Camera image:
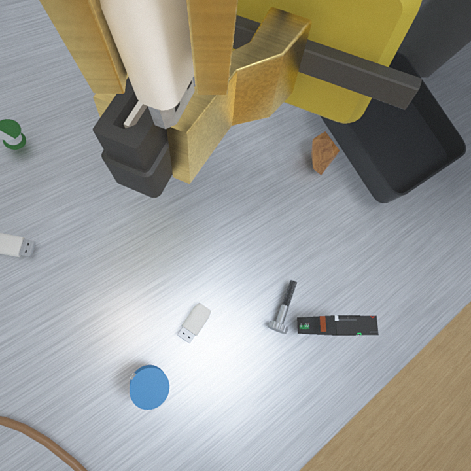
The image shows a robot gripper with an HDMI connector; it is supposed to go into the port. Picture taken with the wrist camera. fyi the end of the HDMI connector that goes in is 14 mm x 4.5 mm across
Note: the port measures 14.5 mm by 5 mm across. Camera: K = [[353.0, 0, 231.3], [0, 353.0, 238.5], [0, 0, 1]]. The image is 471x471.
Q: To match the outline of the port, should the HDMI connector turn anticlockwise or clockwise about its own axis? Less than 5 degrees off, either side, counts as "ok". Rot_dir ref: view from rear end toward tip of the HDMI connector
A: ok
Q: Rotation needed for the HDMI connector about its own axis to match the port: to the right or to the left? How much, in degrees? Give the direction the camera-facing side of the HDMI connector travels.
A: 1 degree left
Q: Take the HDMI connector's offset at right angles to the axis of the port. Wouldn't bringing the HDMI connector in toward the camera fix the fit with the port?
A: No
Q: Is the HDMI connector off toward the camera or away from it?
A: toward
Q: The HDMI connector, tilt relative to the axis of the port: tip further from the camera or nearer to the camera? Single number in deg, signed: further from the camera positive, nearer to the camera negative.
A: 1
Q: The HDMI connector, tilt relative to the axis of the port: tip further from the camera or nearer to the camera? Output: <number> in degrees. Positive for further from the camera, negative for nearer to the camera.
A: 1
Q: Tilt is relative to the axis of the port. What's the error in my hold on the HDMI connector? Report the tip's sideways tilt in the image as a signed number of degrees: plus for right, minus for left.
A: 2°
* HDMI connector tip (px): [177, 104]
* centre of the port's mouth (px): [136, 105]
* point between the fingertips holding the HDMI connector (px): [163, 48]
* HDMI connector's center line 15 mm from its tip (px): [164, 53]
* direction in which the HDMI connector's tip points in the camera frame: [0.01, 0.29, 0.96]
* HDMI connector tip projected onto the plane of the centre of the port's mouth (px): [179, 114]
